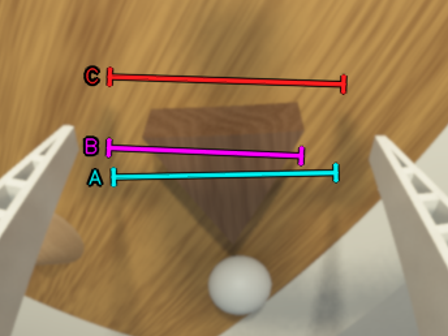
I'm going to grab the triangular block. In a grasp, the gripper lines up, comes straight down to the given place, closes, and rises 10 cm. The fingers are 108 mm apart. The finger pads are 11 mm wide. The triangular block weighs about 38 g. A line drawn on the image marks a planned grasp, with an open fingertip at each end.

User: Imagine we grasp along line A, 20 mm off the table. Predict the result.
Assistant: It's held firmly, and lifts cleanly.
